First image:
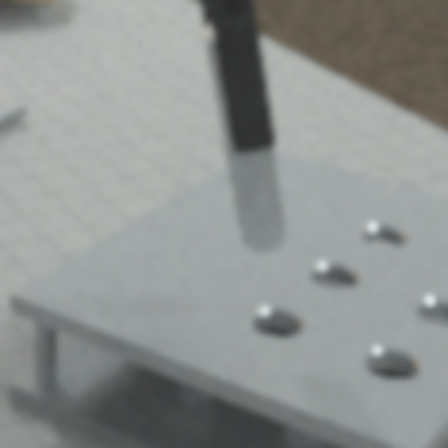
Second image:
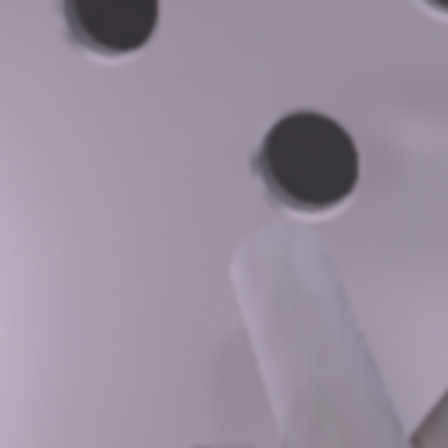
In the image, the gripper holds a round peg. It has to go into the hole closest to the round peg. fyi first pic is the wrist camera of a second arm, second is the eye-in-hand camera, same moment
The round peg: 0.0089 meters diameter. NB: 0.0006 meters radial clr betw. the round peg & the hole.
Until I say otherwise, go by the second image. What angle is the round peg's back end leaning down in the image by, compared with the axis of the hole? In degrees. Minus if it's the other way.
12
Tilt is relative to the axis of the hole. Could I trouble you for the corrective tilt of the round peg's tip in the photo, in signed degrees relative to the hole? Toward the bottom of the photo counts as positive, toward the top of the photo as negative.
+12°
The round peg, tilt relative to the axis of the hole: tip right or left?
left
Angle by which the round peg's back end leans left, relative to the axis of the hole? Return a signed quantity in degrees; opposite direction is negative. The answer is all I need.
-22
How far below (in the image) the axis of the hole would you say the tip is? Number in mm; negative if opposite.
4.4
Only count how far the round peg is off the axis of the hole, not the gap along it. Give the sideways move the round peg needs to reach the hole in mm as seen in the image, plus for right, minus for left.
-2.0 mm
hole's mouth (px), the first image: (277, 322)
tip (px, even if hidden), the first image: (263, 236)
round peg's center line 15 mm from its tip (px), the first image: (255, 185)
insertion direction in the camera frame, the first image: [-0.05, 0.94, 0.34]
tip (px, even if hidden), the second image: (280, 264)
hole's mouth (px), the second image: (307, 164)
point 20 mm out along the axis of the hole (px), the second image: (257, 215)
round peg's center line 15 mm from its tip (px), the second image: (311, 350)
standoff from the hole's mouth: 20.2 mm
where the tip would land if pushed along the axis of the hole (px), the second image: (328, 208)
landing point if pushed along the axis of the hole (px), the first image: (257, 327)
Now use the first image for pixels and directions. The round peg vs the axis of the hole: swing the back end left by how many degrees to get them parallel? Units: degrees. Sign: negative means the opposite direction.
-8
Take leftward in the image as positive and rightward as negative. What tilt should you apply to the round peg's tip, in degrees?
8°
